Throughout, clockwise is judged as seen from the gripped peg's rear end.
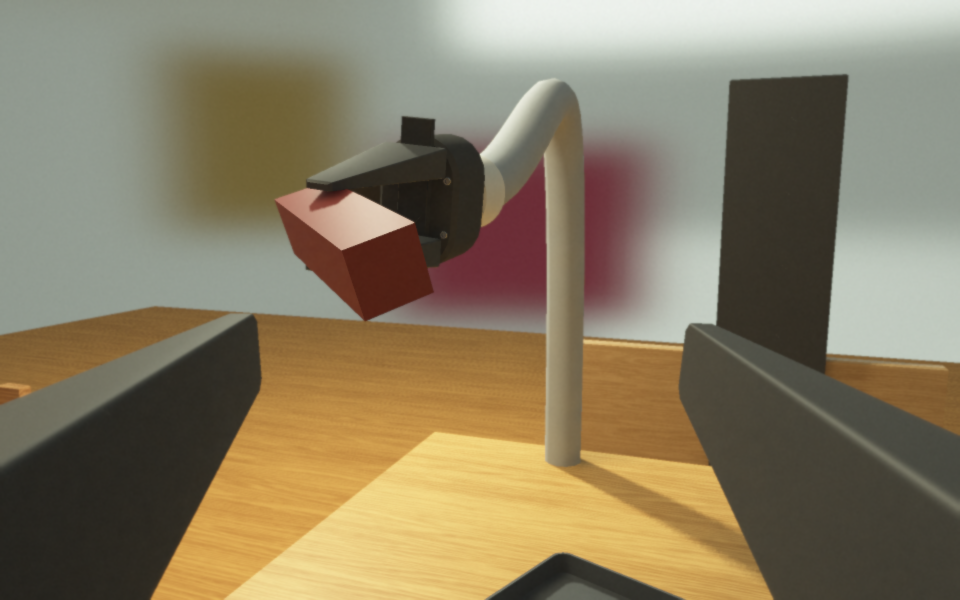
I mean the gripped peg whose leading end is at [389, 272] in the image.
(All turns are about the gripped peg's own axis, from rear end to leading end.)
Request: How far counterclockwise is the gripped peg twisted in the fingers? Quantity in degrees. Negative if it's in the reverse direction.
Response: -19
